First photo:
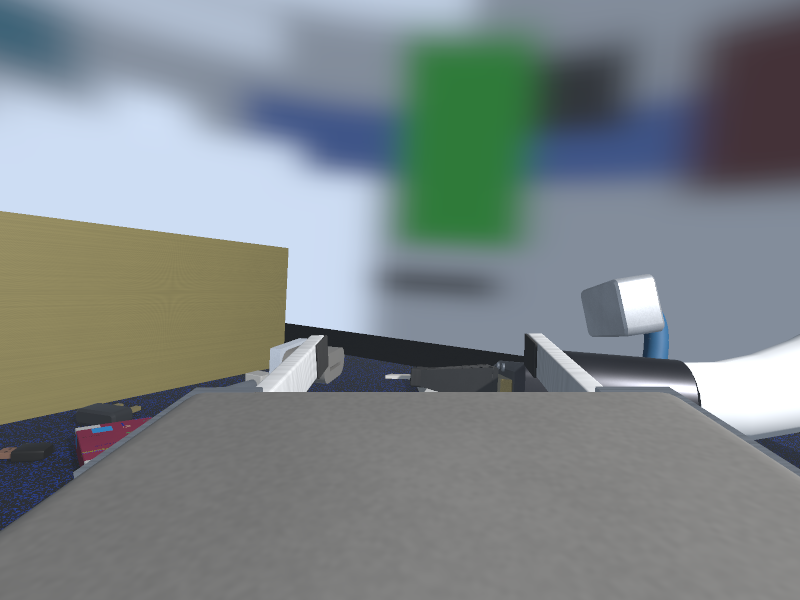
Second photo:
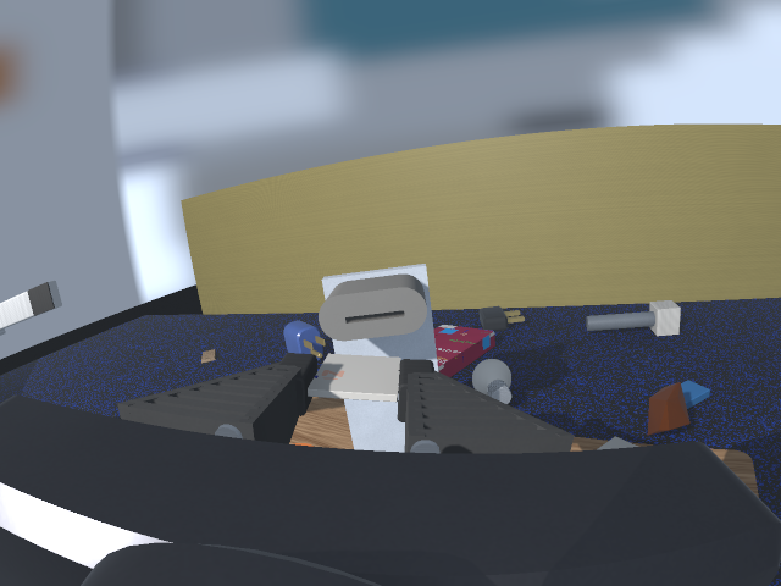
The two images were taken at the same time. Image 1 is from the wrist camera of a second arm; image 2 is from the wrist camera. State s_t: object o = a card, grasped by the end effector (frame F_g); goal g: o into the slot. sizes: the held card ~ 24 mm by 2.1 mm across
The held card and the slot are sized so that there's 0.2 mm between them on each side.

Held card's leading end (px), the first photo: (388,376)
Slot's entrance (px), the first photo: (335,365)
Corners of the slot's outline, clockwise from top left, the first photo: (330,367), (340,360), (340,364), (329,371)
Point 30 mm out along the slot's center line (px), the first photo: (378,369)
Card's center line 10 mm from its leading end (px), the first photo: (403,376)
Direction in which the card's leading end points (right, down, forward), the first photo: [-0.99, 0.00, 0.15]
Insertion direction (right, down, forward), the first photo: [-0.99, -0.07, 0.14]
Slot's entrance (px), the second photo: (374,317)
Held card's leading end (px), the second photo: (364,358)
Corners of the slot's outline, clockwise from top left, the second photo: (345,317), (404,310), (404,316), (346,323)
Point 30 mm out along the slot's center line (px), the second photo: (368,341)
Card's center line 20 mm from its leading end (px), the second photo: (357,379)
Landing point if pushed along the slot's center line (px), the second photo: (373,324)
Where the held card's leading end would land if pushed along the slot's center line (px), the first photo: (334,370)
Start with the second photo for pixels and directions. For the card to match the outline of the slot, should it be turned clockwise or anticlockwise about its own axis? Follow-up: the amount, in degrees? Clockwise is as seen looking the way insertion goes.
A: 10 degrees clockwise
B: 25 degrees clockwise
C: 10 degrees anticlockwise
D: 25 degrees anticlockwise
C
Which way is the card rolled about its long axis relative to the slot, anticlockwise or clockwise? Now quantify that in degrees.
Clockwise, 10 degrees
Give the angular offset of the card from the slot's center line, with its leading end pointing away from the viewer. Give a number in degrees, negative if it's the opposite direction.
3
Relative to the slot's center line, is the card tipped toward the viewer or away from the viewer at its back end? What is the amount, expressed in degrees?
Toward, 3 degrees
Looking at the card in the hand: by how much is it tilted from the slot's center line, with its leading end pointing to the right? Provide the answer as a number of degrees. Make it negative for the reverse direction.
1
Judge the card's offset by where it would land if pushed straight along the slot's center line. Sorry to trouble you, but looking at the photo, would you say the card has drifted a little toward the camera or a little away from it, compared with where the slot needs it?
away
